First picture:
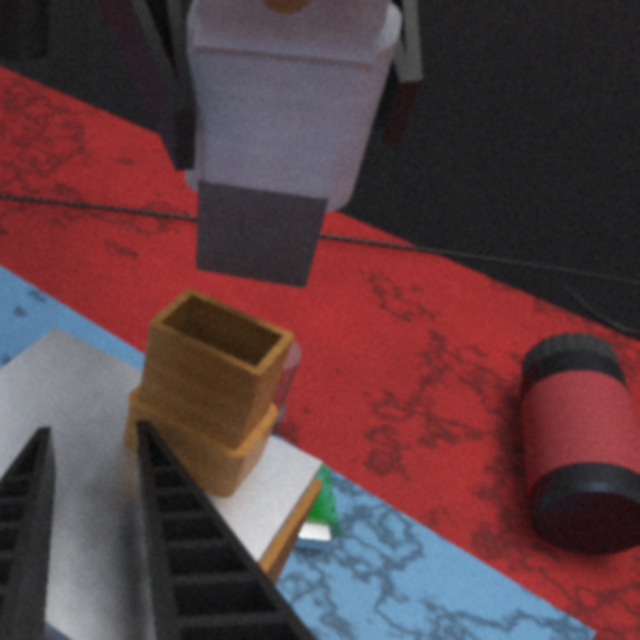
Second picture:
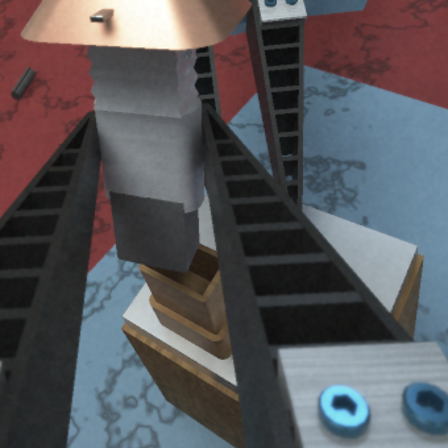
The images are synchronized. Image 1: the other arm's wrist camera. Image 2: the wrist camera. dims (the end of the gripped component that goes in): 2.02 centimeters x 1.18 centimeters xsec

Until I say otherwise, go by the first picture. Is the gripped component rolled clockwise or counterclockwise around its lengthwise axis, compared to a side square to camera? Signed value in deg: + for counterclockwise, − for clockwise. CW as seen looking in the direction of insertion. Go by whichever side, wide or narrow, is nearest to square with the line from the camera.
-5
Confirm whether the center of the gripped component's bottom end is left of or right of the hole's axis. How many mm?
3 mm right
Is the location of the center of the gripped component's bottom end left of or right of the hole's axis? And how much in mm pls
3 mm right
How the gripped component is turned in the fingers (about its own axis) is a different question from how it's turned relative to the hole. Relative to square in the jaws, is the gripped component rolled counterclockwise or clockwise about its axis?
Clockwise
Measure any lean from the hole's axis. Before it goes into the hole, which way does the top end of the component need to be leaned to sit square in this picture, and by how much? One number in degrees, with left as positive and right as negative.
-4°
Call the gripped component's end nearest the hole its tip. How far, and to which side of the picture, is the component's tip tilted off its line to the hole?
4° to the right
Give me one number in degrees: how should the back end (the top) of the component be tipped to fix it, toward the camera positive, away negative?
-20°
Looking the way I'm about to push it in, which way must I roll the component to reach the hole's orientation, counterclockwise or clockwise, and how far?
Clockwise, 18°.
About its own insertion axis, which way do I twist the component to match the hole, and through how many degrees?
Clockwise, through 18 degrees.
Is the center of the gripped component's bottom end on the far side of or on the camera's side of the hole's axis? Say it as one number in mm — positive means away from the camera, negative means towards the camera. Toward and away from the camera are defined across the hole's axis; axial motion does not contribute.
+6
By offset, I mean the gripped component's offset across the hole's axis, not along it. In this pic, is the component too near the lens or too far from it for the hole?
Too far
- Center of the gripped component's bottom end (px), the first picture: [255, 255]
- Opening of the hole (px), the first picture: [221, 329]
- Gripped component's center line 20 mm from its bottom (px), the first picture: [268, 174]
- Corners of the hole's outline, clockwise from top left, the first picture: [159, 322], [191, 294], [283, 335], [255, 367]
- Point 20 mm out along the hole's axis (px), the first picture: [244, 239]
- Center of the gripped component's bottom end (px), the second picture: [159, 253]
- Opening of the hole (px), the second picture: [183, 263]
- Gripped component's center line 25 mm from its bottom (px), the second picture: [152, 176]
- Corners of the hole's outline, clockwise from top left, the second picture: [167, 234], [224, 260], [202, 295], [144, 265]
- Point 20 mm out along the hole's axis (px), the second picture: [168, 224]
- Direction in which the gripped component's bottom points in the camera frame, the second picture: [0.08, 0.91, 0.41]
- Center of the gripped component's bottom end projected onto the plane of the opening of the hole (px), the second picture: [170, 278]
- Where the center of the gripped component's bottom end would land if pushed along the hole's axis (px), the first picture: [239, 316]
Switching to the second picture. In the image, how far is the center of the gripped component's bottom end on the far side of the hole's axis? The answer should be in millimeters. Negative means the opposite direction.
-3
